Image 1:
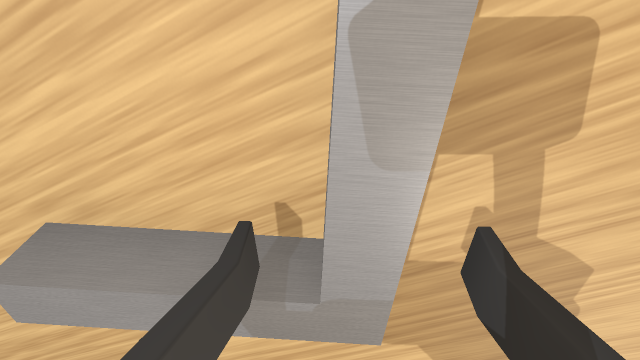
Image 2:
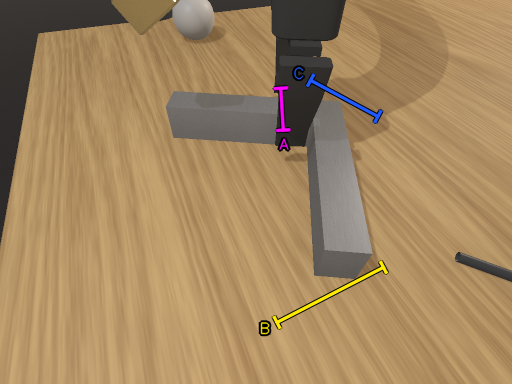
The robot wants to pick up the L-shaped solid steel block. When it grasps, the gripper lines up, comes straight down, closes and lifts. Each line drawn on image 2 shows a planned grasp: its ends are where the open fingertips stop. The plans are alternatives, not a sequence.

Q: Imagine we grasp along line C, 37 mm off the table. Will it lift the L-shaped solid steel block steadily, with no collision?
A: No.

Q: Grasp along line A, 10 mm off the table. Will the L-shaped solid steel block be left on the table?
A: Yes.
